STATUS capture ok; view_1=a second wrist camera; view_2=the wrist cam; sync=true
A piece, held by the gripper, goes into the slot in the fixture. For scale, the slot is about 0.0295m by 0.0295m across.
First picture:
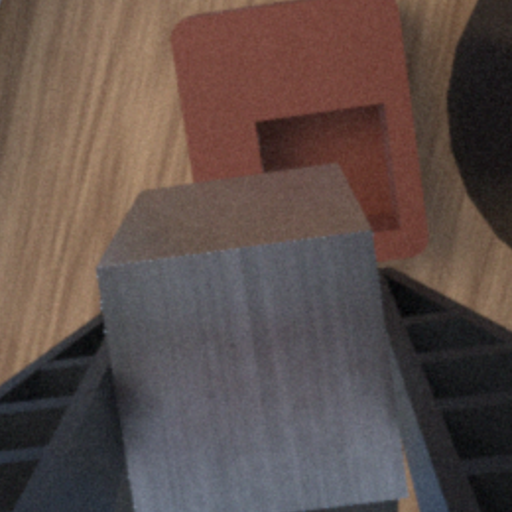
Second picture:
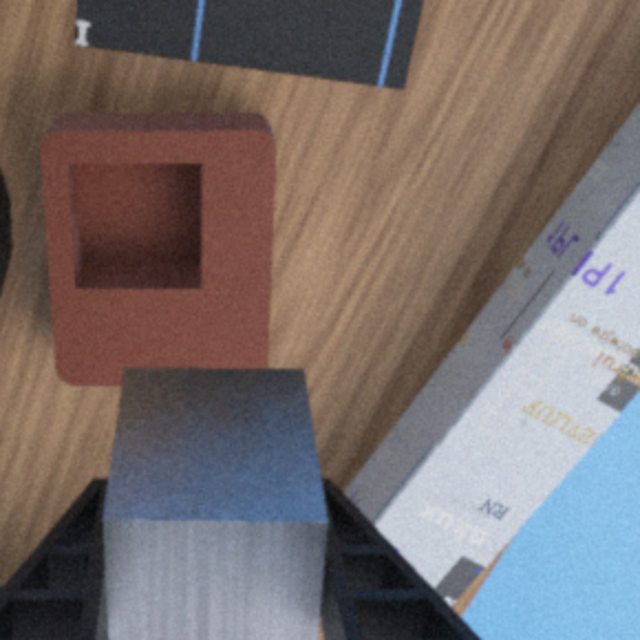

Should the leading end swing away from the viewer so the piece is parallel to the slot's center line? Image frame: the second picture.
yes
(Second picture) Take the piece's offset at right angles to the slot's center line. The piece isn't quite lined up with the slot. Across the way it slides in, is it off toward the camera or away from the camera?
away
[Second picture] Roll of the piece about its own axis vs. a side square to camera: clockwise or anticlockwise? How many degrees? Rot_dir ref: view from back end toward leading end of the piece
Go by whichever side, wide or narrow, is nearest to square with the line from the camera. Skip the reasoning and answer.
1 deg clockwise
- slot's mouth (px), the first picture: [328, 175]
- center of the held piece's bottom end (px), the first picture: [252, 273]
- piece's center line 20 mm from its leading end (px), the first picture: [252, 318]
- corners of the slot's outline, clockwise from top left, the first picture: [254, 121], [384, 102], [401, 228], [273, 246]
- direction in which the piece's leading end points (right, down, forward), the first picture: [0.03, -0.09, 1.00]
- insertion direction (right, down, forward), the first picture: [0.04, -0.13, 0.99]
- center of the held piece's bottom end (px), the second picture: [212, 444]
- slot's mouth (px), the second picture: [136, 228]
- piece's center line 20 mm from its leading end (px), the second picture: [212, 516]
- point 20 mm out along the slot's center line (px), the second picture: [132, 259]
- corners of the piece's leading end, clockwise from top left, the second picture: [123, 367], [304, 368], [294, 515], [128, 513]
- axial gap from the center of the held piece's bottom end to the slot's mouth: 85 mm
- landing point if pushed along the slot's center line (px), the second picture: [206, 256]
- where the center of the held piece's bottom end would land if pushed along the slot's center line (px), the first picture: [255, 155]
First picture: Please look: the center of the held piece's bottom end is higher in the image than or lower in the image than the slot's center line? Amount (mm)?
4 mm higher
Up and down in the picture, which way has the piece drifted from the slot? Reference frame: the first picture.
Up
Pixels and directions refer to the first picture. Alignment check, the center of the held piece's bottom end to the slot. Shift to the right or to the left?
right
